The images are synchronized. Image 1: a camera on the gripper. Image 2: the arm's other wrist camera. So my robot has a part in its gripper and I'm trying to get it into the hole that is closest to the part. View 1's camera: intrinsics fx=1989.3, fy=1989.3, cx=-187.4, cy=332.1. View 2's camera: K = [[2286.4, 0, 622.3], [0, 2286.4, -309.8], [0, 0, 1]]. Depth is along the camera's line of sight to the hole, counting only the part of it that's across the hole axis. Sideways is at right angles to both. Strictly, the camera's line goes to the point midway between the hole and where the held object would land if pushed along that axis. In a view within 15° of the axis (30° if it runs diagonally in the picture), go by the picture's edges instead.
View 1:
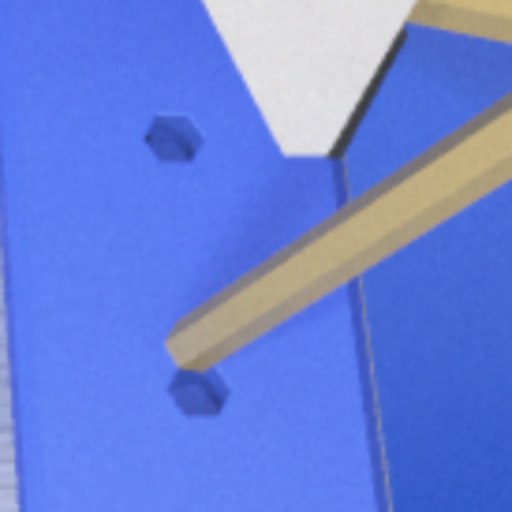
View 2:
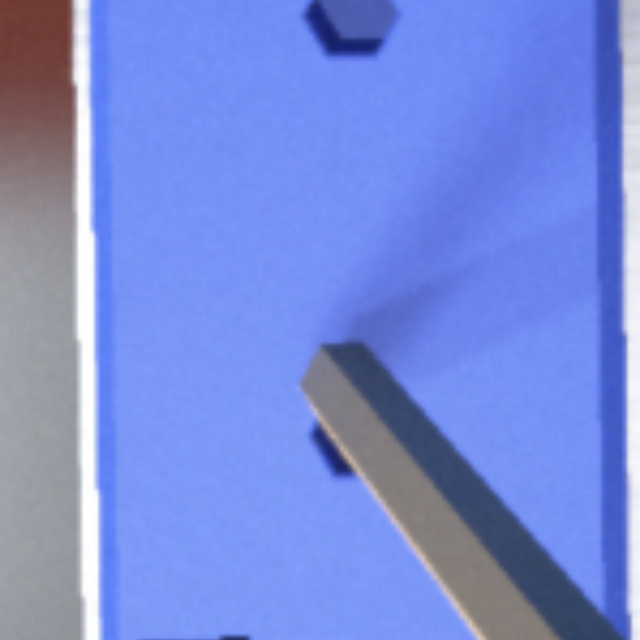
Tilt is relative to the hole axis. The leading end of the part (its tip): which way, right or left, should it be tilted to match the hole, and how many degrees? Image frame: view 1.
Right, 17°
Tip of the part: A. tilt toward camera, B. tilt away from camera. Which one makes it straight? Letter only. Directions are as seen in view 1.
B
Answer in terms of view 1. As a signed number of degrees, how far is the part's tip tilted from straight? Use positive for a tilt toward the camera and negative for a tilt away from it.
+11°
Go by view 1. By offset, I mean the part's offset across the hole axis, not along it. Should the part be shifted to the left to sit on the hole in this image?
No
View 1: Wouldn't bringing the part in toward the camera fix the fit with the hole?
Yes
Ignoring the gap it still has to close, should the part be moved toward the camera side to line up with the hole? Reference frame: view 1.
Yes
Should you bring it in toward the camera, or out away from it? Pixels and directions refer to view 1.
In toward the camera
